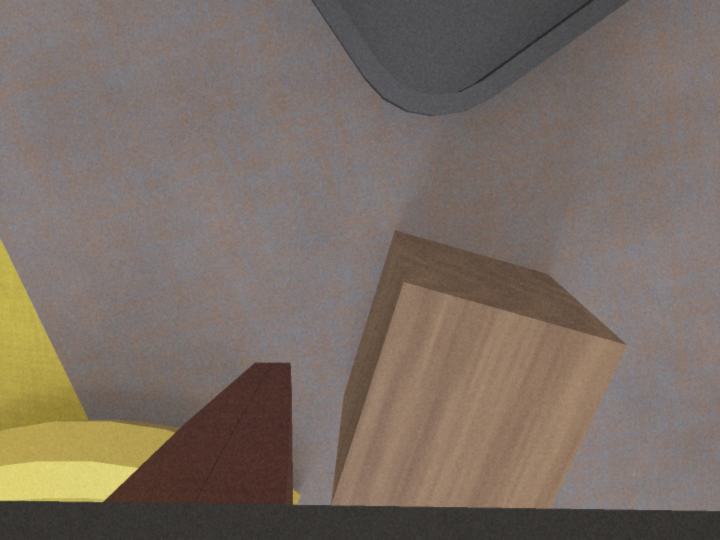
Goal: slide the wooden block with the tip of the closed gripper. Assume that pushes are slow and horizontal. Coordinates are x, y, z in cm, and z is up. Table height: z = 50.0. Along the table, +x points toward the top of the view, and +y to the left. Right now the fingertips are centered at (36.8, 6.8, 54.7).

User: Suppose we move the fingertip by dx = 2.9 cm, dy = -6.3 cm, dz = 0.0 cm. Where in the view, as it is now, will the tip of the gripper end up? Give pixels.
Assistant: (490, 283)

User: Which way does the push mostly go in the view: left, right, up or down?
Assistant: right

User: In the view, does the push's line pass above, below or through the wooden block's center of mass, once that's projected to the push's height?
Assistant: Above it

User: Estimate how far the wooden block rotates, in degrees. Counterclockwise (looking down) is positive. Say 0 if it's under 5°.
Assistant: -35
